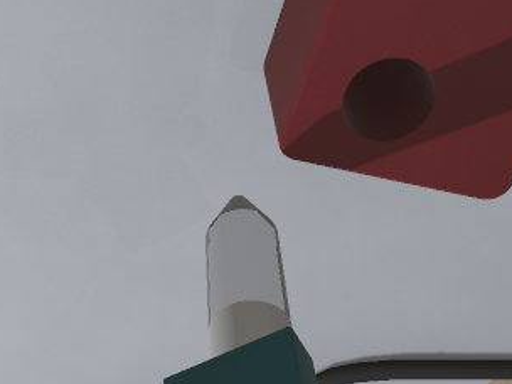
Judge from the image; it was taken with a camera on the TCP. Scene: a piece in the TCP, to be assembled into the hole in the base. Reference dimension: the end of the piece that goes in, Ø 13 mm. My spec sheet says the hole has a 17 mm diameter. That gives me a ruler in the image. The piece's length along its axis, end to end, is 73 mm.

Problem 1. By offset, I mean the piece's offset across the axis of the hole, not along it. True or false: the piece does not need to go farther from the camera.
True

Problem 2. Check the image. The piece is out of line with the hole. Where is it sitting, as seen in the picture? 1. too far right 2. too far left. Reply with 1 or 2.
2
